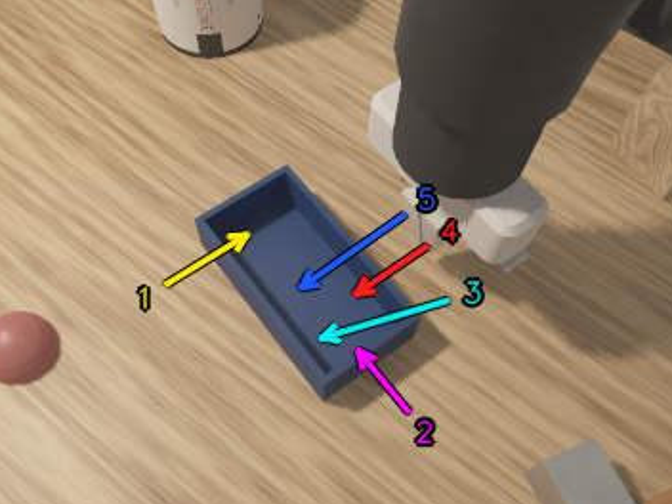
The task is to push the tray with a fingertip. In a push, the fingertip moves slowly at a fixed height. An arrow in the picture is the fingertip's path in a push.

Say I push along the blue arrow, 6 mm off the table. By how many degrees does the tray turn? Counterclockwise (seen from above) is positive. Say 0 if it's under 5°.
0
